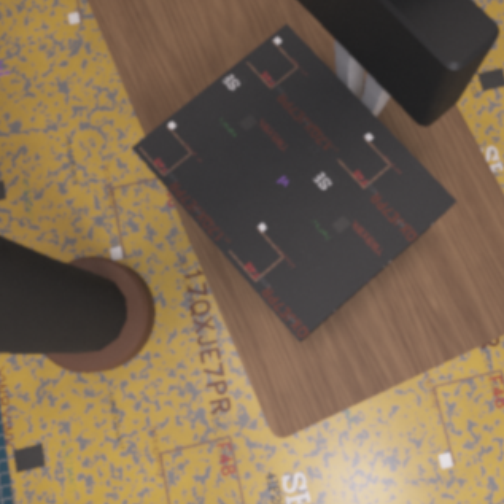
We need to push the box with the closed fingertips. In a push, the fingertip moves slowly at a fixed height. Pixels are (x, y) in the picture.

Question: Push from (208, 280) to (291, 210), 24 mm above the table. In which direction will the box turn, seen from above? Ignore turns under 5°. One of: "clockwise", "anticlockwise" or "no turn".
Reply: no turn
